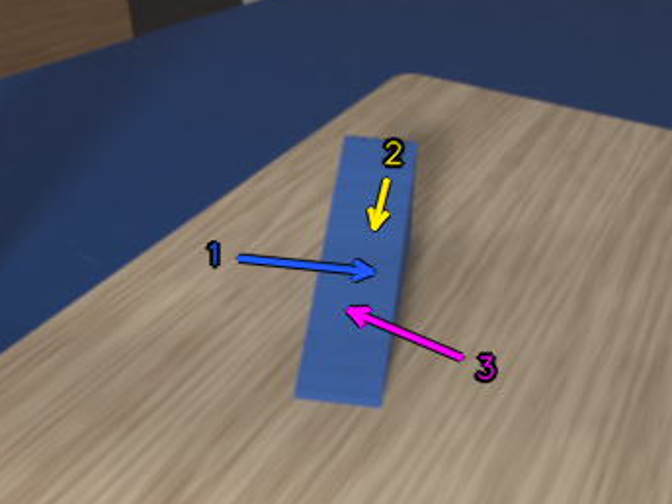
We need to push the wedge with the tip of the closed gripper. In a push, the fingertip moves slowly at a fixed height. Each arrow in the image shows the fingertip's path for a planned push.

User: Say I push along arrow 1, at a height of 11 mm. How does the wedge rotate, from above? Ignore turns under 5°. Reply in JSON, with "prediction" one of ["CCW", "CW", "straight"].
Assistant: {"prediction": "CCW"}
